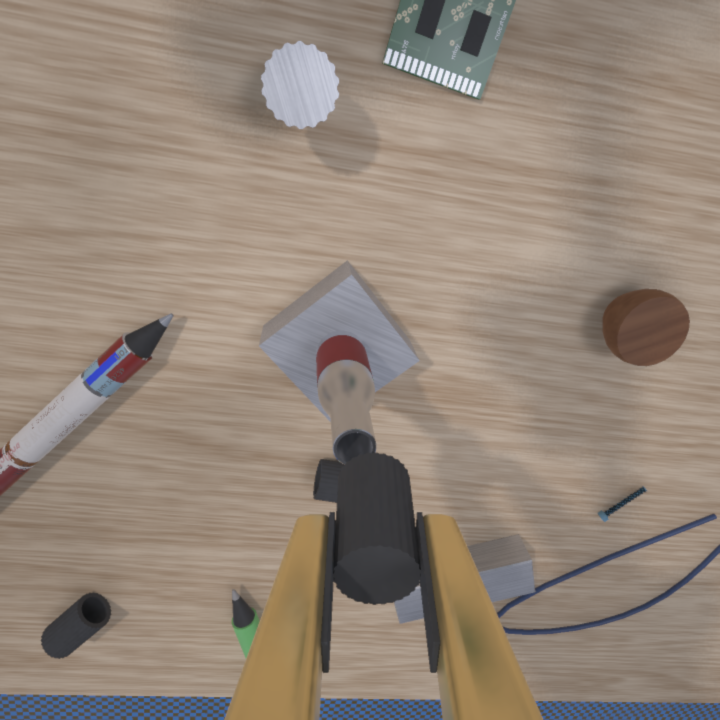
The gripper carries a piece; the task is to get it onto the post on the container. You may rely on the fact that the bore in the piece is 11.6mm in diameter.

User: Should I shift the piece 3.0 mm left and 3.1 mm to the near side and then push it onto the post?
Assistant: Not yet. Swing the piece's tail end 6° right and 4° to the near side, pivoting on its leading end. Then make that move, and push it straight on.
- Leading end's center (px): (373, 480)
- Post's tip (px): (354, 448)
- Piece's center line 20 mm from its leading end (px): (376, 556)
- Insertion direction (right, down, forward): [-0.09, -0.41, 0.91]
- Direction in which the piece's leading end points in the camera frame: [0.00, -0.49, 0.87]
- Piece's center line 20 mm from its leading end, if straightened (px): (386, 549)
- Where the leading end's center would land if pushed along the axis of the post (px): (369, 457)
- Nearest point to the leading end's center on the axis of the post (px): (358, 471)
